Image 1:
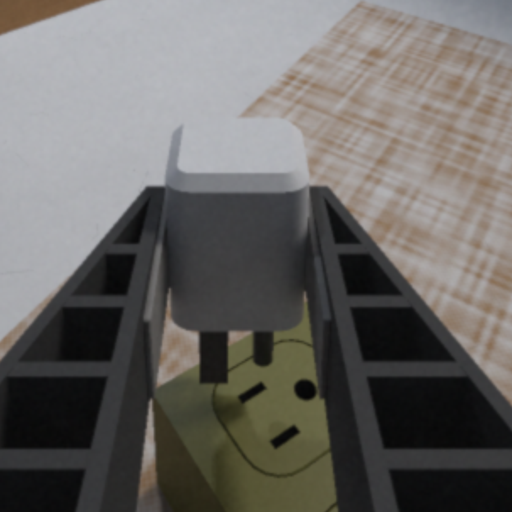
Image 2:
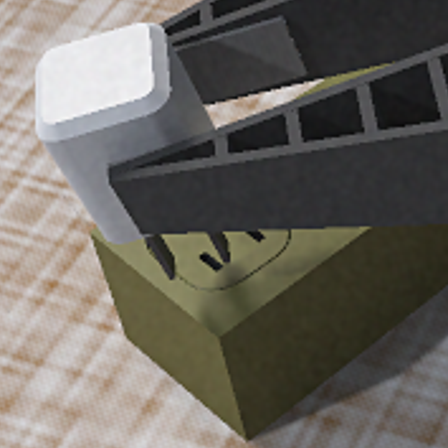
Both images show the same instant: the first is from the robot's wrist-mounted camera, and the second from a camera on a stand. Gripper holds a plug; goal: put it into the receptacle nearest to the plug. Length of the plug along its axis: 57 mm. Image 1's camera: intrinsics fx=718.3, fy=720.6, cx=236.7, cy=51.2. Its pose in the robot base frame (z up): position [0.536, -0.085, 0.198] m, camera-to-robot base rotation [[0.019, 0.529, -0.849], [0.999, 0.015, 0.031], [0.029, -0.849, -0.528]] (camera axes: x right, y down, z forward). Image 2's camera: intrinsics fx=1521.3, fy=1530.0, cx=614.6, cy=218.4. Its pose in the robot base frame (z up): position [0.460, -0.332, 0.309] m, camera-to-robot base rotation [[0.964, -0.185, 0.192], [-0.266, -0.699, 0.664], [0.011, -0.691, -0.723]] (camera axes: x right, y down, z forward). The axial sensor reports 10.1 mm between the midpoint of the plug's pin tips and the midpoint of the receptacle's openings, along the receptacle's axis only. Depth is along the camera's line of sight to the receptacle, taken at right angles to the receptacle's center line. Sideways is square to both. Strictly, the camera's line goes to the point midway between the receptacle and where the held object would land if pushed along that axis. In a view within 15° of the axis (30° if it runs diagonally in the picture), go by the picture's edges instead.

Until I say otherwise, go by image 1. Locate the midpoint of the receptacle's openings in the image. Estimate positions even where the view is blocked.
(285, 402)
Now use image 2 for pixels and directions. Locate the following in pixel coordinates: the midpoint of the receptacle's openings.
(218, 236)
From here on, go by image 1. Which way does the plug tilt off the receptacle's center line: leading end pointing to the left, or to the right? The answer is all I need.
Right
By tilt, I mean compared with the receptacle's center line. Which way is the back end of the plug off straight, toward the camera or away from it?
Away from the camera, by 10°.
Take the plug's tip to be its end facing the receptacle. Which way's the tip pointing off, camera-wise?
Toward the camera.
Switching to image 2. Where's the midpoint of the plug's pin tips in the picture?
(198, 245)
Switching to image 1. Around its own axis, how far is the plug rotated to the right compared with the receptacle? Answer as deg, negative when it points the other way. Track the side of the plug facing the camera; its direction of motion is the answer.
-34
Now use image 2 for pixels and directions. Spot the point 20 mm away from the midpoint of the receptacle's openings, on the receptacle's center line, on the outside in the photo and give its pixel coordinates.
(203, 177)
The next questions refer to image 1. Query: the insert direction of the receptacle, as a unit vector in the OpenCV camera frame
[-0.03, 0.85, 0.53]
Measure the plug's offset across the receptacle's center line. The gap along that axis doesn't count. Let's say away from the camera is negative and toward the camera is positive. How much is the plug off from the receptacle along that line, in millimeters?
-2.5 mm
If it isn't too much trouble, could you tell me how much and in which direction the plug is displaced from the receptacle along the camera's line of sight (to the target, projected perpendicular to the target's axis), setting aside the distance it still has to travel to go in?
2.5 mm away from the camera
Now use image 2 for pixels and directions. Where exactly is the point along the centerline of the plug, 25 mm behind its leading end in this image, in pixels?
(156, 174)
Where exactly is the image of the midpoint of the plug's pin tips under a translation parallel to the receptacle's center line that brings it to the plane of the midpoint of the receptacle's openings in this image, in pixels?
(206, 274)
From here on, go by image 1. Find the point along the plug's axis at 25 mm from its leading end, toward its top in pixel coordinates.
(237, 271)
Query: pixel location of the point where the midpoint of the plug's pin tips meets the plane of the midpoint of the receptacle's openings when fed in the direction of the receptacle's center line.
(235, 387)
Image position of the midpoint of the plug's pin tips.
(237, 360)
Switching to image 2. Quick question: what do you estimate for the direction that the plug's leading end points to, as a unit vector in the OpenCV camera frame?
[0.15, 0.63, 0.76]
